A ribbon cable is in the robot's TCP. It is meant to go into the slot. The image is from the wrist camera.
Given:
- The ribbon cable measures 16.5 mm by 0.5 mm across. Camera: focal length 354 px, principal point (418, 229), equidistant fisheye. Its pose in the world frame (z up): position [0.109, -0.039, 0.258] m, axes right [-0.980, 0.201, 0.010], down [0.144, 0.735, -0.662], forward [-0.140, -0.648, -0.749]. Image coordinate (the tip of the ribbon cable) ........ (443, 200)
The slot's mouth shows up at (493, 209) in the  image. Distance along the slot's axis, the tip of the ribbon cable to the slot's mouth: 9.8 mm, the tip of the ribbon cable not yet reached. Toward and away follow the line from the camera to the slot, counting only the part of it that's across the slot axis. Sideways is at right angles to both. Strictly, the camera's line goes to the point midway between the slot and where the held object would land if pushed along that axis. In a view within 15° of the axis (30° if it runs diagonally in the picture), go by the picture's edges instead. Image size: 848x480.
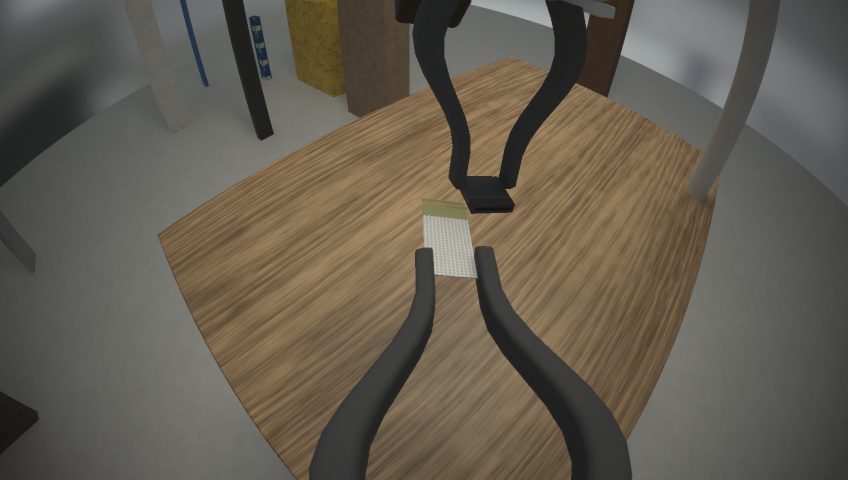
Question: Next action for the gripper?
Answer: Swing the ribbon cable's back end 9° right and 6° away from the camera, pivoting on its tip. Shift the ribbon cable 17.2 mm right and 26.7 mm away from the camera. Then guide it straight in.
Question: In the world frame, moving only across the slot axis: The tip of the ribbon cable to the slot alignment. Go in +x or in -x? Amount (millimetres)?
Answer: -x, 26.8 mm
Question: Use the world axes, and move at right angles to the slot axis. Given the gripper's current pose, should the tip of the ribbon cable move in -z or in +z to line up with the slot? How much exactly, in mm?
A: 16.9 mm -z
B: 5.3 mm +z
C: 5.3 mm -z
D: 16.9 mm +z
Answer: A
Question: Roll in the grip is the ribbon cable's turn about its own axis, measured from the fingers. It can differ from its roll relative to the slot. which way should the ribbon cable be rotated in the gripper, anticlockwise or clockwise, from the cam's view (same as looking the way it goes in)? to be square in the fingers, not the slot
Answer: anticlockwise
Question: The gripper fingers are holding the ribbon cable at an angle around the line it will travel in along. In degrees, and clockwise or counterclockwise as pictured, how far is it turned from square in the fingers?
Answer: 10 degrees, clockwise
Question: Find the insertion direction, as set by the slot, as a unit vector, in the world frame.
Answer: [0.00, -1.00, -0.09]
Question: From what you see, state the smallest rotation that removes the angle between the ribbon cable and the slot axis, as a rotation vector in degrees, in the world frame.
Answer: [-2, -1, 11]
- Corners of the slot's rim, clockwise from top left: (476, 208), (511, 207), (510, 210), (475, 211)
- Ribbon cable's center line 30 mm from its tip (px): (449, 258)
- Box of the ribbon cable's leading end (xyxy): [422, 197, 463, 203]
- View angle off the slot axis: 46°
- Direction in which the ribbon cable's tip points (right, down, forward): [-0.01, -0.67, 0.74]
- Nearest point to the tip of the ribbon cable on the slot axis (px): (501, 223)
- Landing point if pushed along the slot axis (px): (437, 186)
